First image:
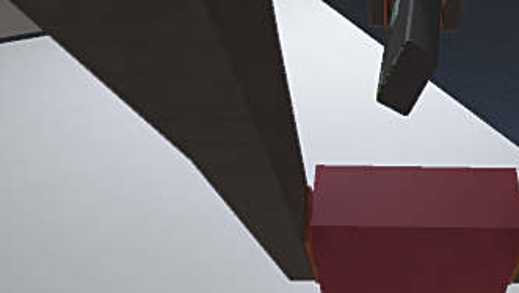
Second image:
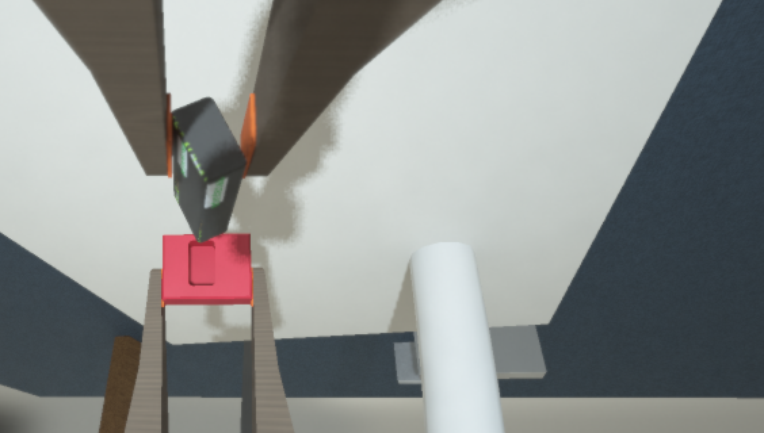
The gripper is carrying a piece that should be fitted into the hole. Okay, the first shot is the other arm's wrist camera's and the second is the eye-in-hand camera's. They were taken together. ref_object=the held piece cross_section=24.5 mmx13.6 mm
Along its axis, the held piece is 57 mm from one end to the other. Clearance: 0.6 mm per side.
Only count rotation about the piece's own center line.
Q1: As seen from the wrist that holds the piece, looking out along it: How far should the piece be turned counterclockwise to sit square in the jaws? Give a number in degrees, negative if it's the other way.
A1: -25

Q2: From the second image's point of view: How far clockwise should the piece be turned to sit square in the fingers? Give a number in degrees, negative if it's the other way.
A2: 25

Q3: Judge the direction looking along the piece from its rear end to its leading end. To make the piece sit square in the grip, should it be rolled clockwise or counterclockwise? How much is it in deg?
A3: 25° clockwise

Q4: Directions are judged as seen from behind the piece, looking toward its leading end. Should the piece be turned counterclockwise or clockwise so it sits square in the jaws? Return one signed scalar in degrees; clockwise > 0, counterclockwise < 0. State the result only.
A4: 25

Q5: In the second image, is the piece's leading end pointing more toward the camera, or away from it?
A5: away
